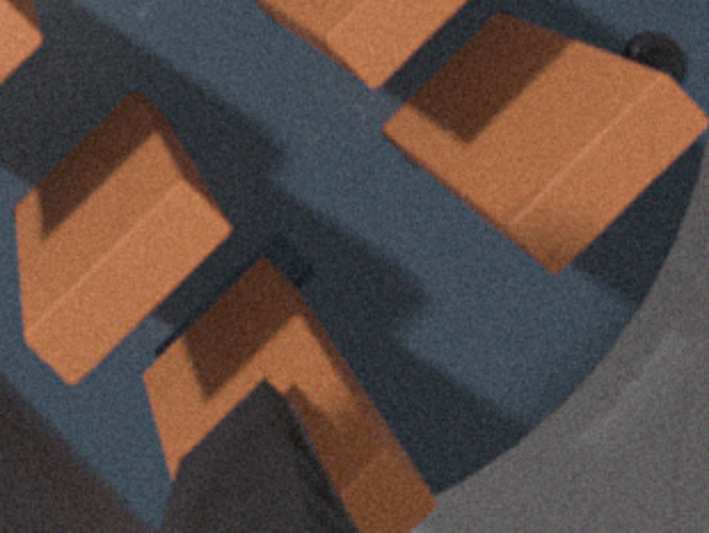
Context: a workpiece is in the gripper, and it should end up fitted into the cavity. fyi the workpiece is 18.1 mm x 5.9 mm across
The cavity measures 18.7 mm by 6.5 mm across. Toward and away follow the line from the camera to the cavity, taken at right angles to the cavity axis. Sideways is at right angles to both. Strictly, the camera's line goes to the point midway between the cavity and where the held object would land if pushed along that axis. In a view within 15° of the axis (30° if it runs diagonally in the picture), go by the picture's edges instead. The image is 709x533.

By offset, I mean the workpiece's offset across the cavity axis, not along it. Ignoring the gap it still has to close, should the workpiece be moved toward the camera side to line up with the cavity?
Yes

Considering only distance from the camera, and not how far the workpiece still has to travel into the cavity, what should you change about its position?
Move it closer to the camera

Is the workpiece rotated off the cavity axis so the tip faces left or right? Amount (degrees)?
0°

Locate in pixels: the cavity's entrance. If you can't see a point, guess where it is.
(234, 312)

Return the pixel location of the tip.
(221, 334)

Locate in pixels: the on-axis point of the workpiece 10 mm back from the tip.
(240, 377)

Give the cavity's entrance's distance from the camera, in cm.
14.0 cm

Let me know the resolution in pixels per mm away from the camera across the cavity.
9.1

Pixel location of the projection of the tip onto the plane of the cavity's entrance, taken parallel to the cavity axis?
(218, 329)

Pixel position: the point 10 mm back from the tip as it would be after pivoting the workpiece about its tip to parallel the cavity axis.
(240, 377)
